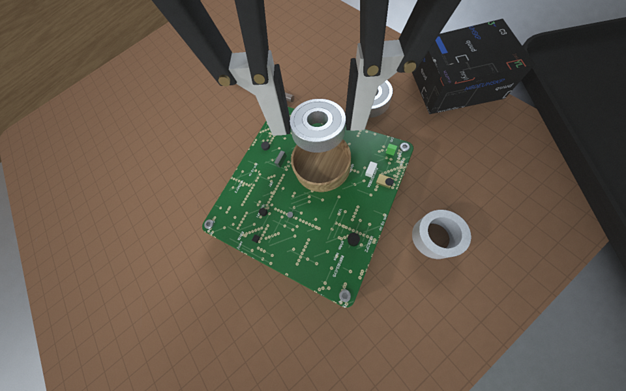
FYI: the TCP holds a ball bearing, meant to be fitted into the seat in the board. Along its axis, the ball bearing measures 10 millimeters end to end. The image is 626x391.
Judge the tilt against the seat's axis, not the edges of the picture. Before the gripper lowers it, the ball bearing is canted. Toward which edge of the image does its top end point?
Right
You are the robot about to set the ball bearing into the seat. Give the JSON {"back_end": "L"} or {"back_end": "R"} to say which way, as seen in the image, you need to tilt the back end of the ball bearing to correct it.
{"back_end": "L"}
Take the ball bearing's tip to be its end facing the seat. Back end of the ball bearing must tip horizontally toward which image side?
Left
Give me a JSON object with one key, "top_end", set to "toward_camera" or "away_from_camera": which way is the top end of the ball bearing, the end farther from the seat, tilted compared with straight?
{"top_end": "away_from_camera"}
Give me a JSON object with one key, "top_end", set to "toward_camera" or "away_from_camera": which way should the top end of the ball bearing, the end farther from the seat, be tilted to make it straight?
{"top_end": "toward_camera"}
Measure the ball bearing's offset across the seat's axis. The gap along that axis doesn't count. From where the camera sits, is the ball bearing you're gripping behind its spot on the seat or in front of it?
Behind
